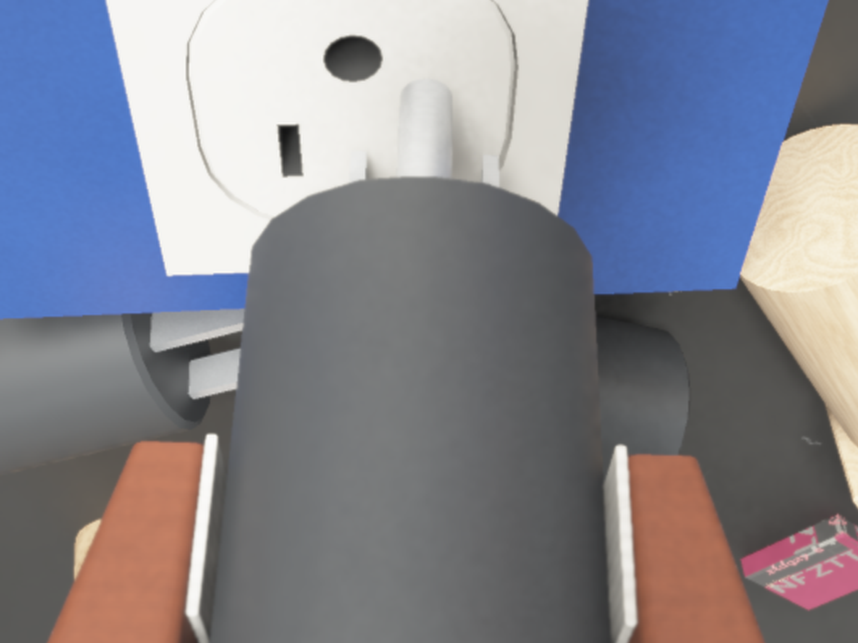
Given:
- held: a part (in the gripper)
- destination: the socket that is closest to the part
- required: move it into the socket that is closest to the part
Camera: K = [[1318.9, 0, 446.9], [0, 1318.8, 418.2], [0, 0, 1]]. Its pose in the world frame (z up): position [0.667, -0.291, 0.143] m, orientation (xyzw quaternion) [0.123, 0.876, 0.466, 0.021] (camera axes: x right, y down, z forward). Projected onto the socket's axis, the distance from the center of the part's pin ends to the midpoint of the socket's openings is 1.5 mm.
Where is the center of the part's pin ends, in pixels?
[425, 136]
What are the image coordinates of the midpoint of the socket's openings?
[354, 108]
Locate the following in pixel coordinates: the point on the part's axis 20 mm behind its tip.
[420, 312]
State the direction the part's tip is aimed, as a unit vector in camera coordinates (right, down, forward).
[0.01, -0.87, 0.49]
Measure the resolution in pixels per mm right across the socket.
10.7
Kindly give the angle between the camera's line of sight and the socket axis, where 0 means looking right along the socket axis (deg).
42
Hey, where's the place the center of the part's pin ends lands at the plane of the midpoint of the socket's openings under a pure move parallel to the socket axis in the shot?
[424, 125]
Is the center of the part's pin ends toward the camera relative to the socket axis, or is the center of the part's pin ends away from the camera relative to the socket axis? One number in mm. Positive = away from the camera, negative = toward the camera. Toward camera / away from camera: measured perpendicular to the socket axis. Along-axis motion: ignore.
3
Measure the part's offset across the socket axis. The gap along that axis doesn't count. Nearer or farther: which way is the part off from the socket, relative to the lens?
Farther
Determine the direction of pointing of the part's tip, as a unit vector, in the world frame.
[-0.11, -0.07, -0.99]
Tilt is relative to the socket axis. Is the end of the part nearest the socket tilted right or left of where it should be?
right
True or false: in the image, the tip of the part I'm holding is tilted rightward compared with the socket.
True
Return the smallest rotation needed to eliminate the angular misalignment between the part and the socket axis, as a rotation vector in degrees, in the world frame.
[4, -6, 0]
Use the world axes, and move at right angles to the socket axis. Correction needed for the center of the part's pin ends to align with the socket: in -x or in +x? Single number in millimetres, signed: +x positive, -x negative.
6
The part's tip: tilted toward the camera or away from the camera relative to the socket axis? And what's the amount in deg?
5° toward
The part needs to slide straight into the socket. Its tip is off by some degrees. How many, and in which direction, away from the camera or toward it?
5 degrees, toward the camera.
